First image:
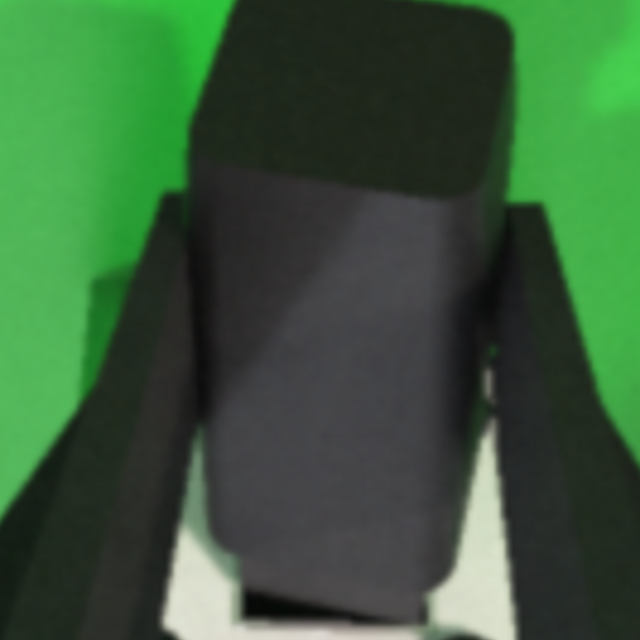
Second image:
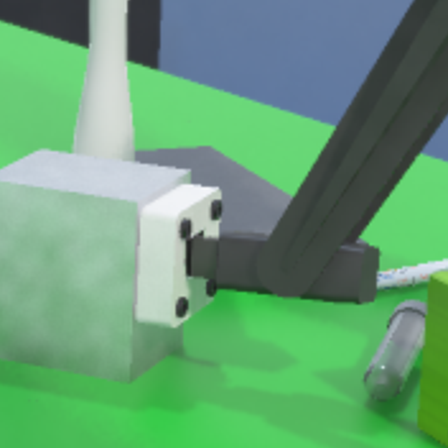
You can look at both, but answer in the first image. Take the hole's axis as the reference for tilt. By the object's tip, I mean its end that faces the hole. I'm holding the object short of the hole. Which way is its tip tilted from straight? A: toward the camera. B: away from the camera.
B

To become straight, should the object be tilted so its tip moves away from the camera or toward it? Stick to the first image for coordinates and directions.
It should be tilted so its tip moves toward the camera.

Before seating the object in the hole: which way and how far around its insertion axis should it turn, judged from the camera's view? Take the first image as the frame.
counterclockwise 12°

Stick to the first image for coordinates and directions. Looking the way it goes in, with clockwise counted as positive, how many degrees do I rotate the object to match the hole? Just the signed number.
-12

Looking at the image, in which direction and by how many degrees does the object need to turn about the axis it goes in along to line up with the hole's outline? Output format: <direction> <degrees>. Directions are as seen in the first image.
counterclockwise 12

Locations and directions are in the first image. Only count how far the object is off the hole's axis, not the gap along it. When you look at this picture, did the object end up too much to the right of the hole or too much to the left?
right
